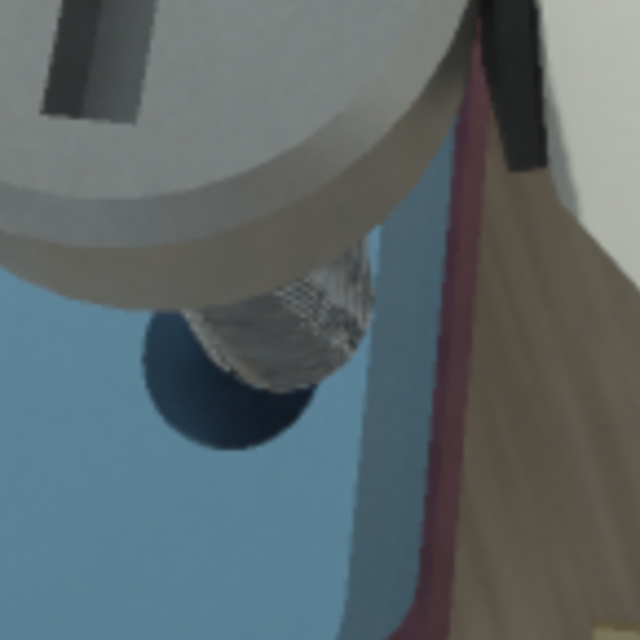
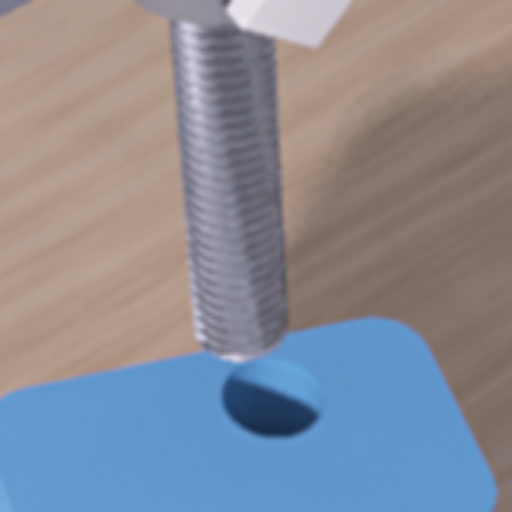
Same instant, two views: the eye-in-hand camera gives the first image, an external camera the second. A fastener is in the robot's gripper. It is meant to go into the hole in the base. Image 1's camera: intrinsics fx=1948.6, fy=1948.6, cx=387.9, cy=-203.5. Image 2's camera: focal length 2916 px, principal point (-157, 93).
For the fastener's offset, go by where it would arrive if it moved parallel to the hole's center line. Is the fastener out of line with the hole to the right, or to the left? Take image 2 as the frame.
left

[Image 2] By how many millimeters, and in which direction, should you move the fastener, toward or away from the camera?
5.1 mm toward the camera

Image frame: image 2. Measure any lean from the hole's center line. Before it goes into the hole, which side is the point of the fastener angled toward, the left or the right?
It's angled toward the right.

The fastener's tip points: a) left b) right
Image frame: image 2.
b

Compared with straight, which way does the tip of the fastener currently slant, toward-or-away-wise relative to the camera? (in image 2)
Toward the camera

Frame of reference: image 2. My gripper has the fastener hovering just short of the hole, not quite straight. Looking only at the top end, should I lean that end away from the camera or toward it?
Toward the camera.

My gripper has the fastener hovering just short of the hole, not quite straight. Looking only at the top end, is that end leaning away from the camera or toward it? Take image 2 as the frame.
Away from the camera.
